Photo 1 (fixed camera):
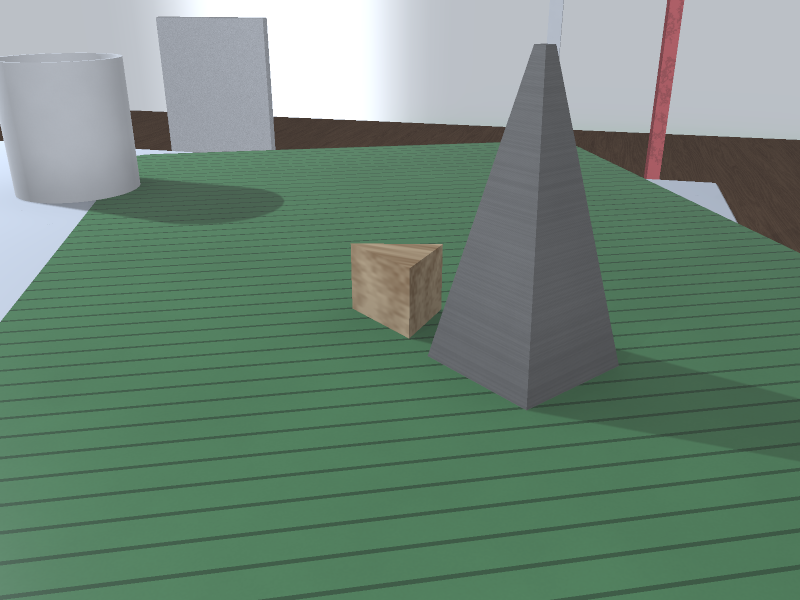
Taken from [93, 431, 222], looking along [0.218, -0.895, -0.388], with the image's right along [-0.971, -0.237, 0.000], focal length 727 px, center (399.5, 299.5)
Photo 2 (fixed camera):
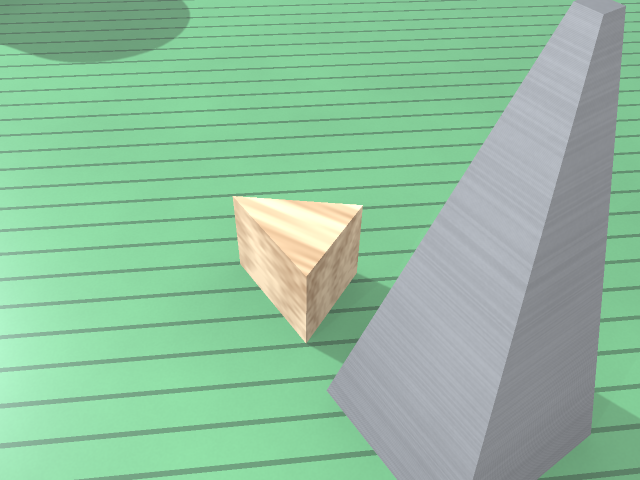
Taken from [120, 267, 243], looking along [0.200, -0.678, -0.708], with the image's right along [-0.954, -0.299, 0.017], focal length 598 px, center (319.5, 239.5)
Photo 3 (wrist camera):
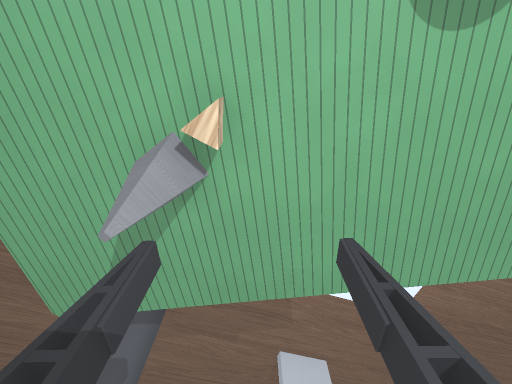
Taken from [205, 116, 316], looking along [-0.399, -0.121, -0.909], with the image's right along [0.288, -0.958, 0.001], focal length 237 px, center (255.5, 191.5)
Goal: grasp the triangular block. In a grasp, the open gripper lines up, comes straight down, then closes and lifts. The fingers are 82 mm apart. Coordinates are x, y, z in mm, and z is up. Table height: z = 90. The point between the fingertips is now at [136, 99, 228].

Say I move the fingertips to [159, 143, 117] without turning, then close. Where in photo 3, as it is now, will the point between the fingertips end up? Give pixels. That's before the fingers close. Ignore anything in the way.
[208, 132]

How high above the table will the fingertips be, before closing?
27 mm

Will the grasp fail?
No.

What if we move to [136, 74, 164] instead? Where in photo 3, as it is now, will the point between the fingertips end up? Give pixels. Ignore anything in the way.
[284, 202]

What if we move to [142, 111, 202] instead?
[232, 207]
